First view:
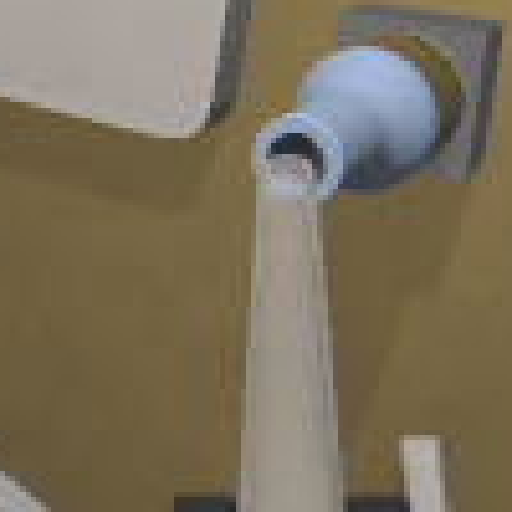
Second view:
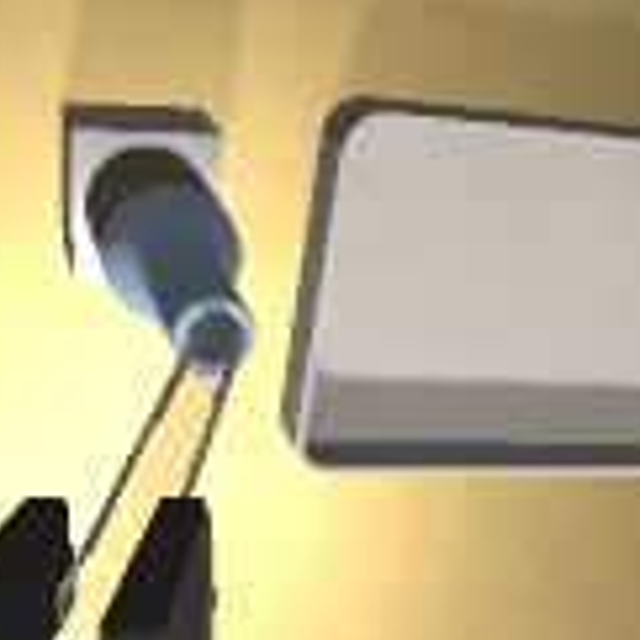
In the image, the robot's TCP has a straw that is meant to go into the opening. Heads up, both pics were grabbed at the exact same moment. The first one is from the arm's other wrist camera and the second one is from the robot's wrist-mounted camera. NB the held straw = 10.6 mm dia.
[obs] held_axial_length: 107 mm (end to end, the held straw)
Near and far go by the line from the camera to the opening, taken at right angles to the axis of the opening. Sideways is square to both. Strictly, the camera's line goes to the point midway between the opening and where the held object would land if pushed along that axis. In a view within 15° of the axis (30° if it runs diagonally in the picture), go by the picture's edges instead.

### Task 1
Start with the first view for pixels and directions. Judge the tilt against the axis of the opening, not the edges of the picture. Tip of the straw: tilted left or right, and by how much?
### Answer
Left by 18°
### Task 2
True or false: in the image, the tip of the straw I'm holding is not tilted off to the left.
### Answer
False
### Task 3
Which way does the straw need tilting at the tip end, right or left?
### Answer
Right
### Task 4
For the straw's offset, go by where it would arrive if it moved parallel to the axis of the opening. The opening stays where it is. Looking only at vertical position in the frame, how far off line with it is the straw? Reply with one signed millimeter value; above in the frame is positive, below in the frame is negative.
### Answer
-2 mm
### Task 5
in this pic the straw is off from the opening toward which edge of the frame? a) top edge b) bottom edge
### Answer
b
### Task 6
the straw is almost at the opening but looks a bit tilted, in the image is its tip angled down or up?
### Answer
its tip is angled up.
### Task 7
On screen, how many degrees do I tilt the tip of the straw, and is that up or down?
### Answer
7°, down
